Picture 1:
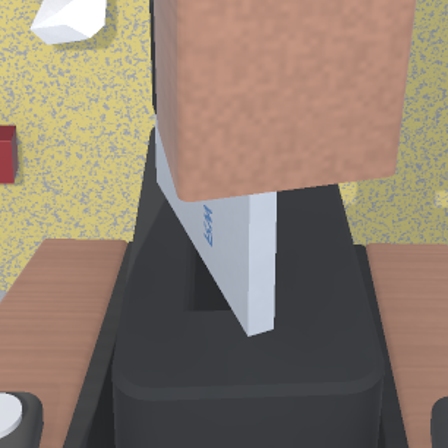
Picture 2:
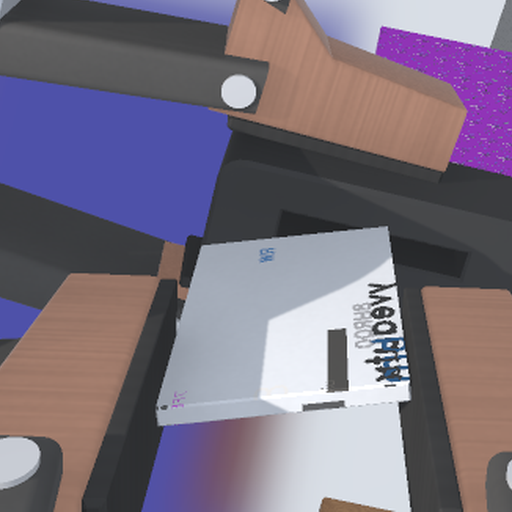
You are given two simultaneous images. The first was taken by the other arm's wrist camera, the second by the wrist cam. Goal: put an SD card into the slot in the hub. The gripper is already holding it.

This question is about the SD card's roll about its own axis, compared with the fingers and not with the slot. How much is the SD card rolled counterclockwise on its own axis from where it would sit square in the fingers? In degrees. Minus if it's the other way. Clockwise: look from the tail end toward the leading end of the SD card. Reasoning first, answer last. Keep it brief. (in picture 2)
Across its leading end, its midline runs from x=203, y=252 to x=388, y=233
Square in the fingers, that would run from x=202, y=238 to x=388, y=246
So it's rolled about 9° counterclockwise
Answer: 9
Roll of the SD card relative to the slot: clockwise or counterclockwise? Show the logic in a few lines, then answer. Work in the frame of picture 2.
Across its leading end, its midline runs from x=203, y=252 to x=388, y=233
Matched to the slot, that would run from x=204, y=222 to x=385, y=262
So it's rolled about 20° counterclockwise
Answer: counterclockwise
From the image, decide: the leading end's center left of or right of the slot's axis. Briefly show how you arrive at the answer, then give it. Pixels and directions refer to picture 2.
Leading end at x=295, y=242, slot at x=372, y=246
Gap along the axis ≈ 4.5 mm
Pushed straight in, it lands at x=297, y=226
Its miss has a component of 75.5 px left
Scale that way ≈ 7.45 px/mm
Offset = 75.5 / 7.45 = 10.1 mm
Answer: left
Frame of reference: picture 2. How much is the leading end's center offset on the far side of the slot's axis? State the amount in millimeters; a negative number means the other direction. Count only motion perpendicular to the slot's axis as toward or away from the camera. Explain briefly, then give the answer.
Picture 2: leading end at x=295, y=242, slot at x=372, y=246
Picture 1: leading end at x=207, y=247, slot at x=211, y=221
Let g be the gap along the axis, d the offset away from picture 2's camera, and s the offset to the right in picture 2
s ≈ -10.1 mm
In picture 2 it looks -1.1 mm out along the axis: 0.47 g + 0.88 d + 0.08 s = -1.1
In picture 1 it looks -2.1 mm out along the axis: 0.83 g + 0.13 d + 0.54 s = -2.1
Solving: g = 4.5 mm, d = -2.7 mm
Answer: -2.7
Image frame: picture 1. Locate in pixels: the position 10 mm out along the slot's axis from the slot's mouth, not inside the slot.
x=212, y=133
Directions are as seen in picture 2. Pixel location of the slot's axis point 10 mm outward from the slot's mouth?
x=375, y=285
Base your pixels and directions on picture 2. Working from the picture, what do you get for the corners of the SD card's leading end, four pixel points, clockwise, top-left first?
x=201, y=244, x=387, y=225, x=389, y=240, x=204, y=259
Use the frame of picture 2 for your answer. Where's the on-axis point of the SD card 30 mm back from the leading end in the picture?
x=284, y=391
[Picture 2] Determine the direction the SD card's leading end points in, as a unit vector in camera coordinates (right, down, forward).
[-0.02, -0.25, 0.97]
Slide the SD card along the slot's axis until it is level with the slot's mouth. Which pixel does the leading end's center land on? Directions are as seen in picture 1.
x=207, y=289
